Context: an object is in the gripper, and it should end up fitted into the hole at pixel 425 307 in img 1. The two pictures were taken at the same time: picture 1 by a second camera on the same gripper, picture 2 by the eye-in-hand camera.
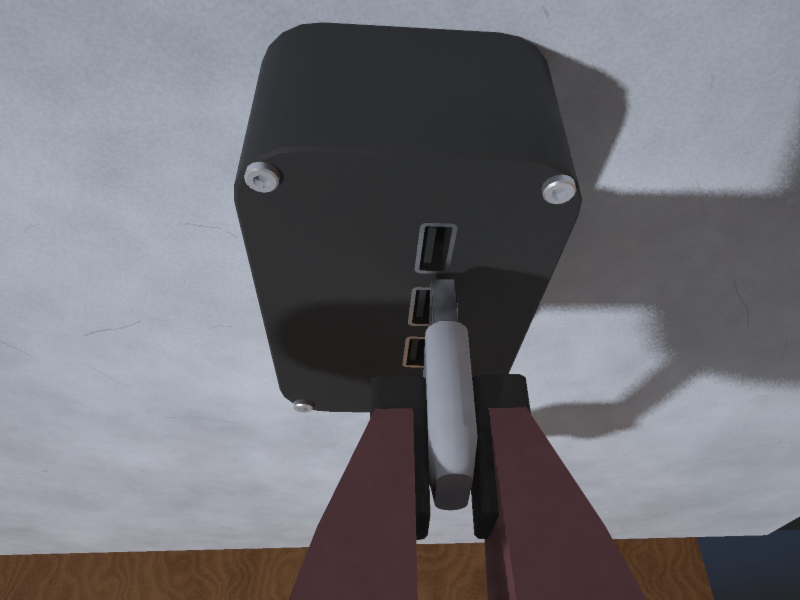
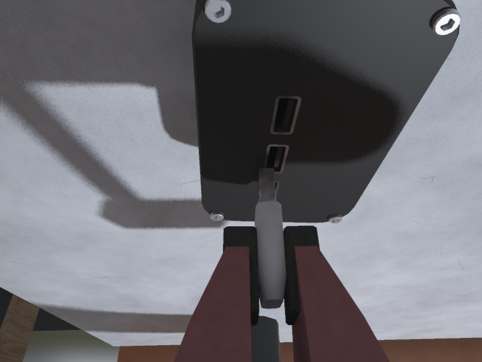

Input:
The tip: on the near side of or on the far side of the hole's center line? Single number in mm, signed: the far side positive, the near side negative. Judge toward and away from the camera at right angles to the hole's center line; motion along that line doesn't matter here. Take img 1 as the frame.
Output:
-6

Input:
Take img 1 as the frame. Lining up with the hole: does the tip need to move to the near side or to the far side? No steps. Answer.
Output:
Far side

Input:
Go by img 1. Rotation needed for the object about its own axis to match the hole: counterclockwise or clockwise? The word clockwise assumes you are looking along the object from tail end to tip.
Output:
Clockwise

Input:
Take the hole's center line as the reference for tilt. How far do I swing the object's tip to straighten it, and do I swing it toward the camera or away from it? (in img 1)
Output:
6°, toward the camera

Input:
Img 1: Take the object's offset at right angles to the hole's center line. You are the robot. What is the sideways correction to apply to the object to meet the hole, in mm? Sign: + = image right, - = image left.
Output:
-3 mm

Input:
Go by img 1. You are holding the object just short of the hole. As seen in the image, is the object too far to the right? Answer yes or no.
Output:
Yes
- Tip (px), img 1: (441, 300)
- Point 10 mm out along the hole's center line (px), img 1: (427, 350)
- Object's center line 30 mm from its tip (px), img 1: (450, 444)
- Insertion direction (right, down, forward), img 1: [-0.01, -0.81, 0.58]
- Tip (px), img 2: (265, 177)
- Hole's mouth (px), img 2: (275, 159)
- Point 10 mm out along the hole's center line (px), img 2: (277, 187)
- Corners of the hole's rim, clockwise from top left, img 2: (270, 146), (286, 146), (280, 171), (265, 171)
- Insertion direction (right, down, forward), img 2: [-0.01, -0.81, 0.58]
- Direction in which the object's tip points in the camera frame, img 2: [-0.02, -0.87, 0.49]
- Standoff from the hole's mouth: 2 mm
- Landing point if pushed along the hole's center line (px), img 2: (265, 171)
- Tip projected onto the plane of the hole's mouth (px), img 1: (441, 289)
